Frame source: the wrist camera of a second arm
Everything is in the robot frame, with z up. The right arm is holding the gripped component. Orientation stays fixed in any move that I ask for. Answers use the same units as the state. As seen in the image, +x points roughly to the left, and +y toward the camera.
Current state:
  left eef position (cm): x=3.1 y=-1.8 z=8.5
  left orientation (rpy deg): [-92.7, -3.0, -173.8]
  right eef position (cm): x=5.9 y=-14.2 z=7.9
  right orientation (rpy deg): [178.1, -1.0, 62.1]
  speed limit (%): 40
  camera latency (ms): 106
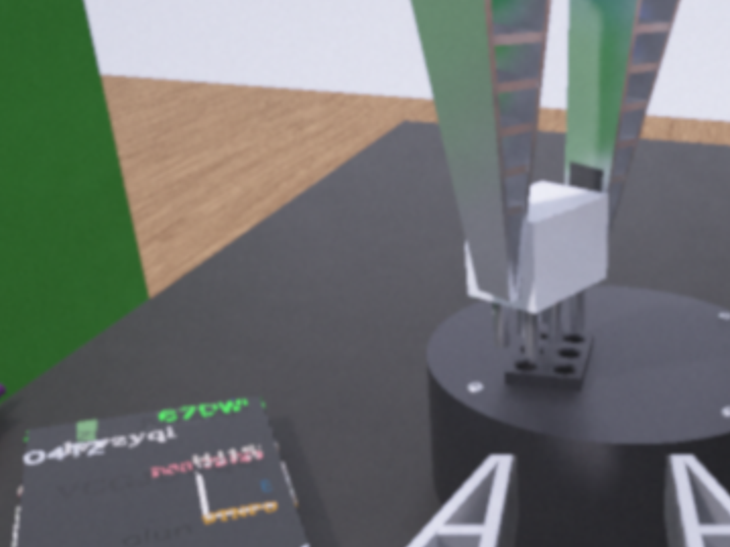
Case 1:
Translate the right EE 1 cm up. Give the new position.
x=5.9 y=-14.2 z=8.9
